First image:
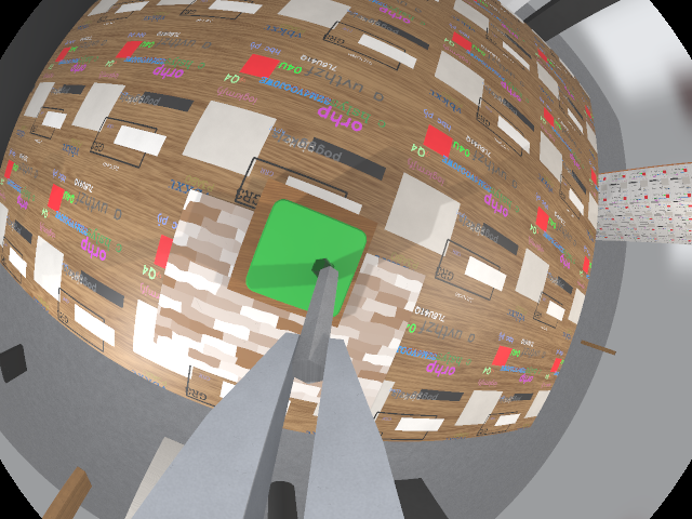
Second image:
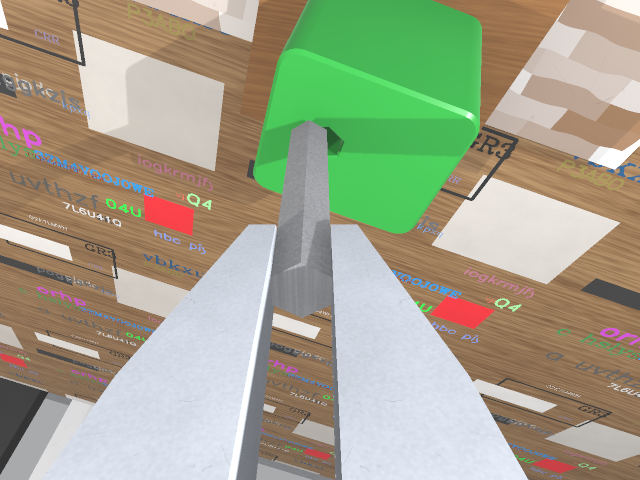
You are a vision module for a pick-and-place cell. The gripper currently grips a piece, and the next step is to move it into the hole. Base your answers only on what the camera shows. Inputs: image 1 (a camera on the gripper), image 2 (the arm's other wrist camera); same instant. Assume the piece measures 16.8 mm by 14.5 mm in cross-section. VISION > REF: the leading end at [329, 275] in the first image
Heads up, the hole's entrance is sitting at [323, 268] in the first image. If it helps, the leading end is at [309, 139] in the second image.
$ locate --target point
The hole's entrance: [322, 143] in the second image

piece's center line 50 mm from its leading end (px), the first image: [321, 310]
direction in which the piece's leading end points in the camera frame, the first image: [0.03, -0.36, 0.93]
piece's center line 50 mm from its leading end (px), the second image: [306, 193]
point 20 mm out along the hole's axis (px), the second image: [312, 174]
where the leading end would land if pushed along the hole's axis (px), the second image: [311, 132]
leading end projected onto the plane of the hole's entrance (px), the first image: [328, 274]

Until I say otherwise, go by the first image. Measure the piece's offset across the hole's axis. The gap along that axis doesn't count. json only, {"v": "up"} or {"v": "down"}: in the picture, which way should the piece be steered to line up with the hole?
{"v": "up"}

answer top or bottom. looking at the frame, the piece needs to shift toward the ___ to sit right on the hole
top

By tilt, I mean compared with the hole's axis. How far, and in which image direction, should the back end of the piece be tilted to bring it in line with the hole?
13.7° to the right

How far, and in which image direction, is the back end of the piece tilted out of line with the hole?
13.7° to the left

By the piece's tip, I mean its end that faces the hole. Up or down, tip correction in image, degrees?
Down 17.2°

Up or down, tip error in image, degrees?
Up 17.2°

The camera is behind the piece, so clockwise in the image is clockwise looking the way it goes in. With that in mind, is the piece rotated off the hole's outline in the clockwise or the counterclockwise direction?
It's rotated off in the counterclockwise direction.

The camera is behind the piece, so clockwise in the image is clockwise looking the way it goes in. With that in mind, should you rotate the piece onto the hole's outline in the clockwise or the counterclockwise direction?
Rotate it in the clockwise direction.

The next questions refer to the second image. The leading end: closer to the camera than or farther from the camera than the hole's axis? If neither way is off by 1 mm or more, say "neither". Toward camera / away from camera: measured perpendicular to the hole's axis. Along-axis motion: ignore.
closer
